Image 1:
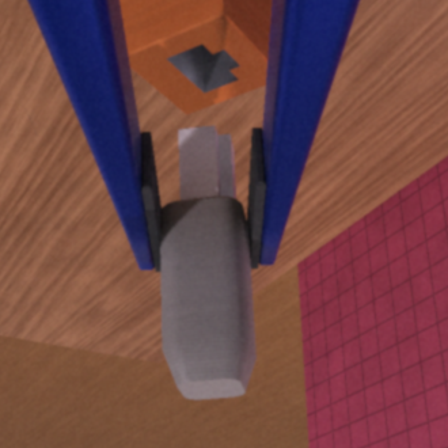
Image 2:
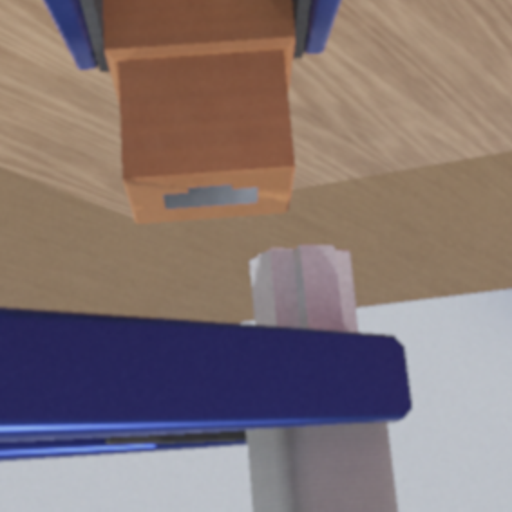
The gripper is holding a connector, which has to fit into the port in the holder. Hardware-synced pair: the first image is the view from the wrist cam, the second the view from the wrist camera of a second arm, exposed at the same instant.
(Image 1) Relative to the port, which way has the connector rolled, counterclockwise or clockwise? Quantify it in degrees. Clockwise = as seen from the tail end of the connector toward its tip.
23 degrees clockwise

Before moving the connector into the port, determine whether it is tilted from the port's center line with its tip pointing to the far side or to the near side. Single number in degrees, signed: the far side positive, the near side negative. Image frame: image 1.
0

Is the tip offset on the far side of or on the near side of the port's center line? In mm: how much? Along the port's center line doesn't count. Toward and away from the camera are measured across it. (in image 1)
13.5 mm to the far side

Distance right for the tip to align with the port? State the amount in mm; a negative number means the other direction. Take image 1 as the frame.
0.8
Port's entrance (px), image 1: [203, 69]
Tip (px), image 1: [201, 143]
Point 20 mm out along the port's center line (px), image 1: [207, 171]
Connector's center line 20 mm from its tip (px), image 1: [205, 242]
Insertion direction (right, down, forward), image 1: [-0.04, -0.91, 0.41]
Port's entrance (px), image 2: [210, 198]
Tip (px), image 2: [299, 254]
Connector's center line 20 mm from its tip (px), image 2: [314, 410]
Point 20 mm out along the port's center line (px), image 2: [221, 356]
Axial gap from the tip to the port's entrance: 6.4 mm
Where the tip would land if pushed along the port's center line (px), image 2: [294, 207]
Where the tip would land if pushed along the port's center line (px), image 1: [200, 113]
